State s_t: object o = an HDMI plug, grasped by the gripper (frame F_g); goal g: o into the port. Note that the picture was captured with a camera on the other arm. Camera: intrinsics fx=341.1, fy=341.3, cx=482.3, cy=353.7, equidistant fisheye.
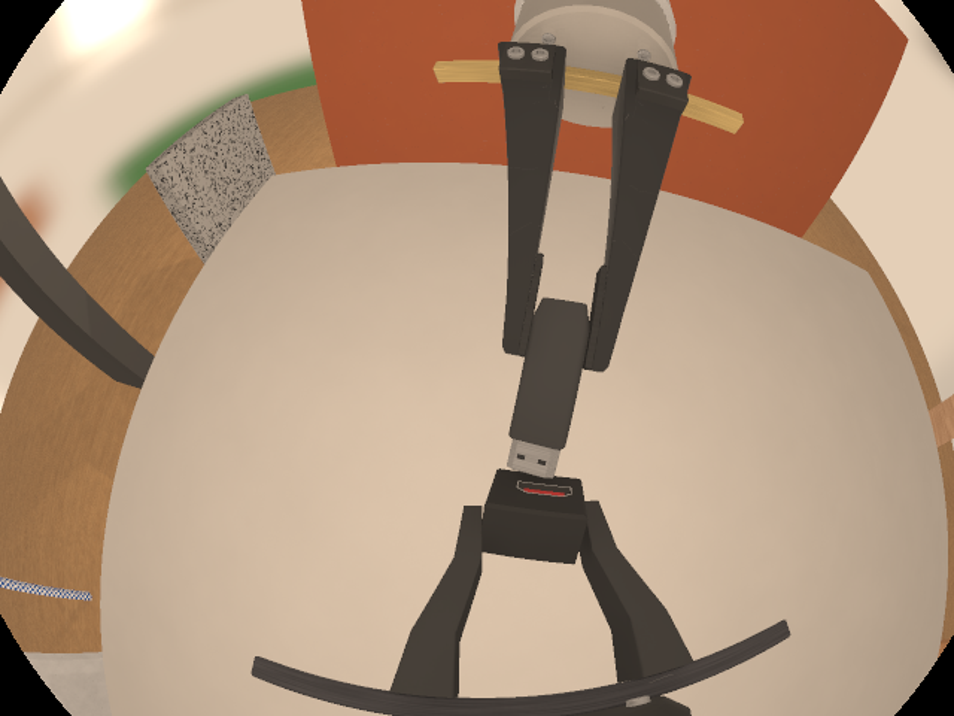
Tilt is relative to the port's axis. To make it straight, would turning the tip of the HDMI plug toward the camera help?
No

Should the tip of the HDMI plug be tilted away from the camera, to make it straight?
Yes

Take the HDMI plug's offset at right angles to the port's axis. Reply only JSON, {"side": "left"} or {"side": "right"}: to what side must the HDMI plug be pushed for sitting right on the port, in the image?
{"side": "right"}

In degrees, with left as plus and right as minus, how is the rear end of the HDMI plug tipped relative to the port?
-4°

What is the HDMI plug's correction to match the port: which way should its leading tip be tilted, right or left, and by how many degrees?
Right, 4 degrees

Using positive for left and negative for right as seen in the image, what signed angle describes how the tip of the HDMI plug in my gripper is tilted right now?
4°

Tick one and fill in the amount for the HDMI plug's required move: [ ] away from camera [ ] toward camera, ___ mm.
Toward camera, 5.6 mm

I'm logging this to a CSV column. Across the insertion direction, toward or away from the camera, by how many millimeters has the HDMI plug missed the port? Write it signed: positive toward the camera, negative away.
-5.6

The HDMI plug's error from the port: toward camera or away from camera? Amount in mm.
Away from camera, 5.6 mm.
